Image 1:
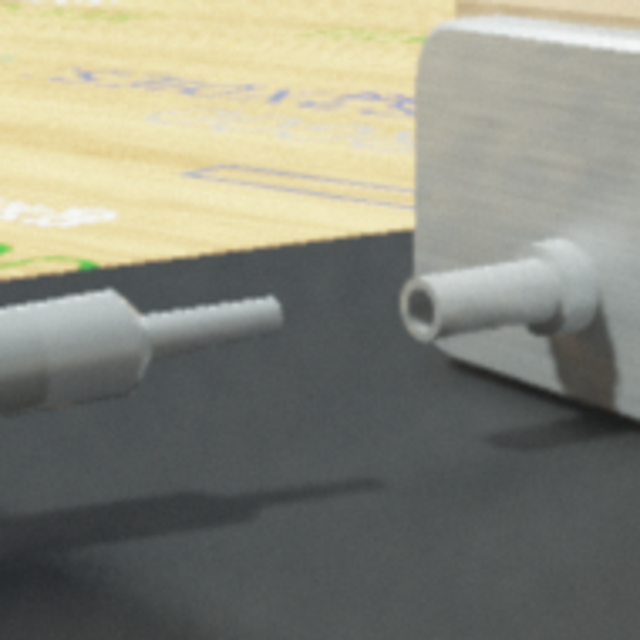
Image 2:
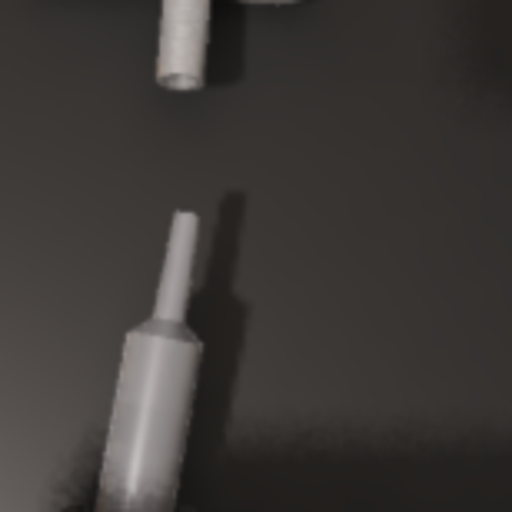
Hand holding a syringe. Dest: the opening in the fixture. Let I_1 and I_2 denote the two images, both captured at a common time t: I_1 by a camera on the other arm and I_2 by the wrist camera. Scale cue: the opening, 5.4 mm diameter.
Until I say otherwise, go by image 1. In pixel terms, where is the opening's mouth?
[420, 309]

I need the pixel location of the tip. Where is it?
[274, 315]

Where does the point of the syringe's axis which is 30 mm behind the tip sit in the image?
[36, 358]

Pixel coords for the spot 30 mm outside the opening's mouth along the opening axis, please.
[210, 343]

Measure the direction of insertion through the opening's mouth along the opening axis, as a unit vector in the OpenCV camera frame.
[0.92, -0.11, 0.39]

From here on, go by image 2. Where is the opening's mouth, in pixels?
[180, 82]

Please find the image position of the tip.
[187, 215]

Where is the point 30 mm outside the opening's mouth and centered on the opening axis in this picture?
[165, 259]

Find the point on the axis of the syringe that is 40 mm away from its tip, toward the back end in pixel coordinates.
[141, 467]

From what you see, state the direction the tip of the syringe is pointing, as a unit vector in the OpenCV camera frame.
[0.18, -0.98, 0.03]

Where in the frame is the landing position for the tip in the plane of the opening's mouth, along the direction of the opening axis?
[198, 77]

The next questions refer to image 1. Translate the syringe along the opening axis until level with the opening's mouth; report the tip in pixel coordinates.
[436, 290]

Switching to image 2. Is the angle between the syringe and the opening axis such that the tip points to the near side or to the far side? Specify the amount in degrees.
Near side, 3°

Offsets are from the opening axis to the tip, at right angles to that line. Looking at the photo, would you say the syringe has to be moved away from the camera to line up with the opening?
Yes
